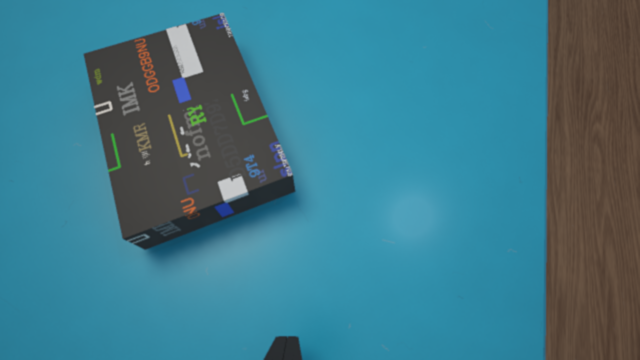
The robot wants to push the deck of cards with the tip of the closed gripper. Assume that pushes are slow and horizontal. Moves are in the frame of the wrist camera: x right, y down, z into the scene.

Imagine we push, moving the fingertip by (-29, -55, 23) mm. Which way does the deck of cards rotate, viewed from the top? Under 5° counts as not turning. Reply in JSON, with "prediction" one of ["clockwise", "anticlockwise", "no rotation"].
{"prediction": "no rotation"}
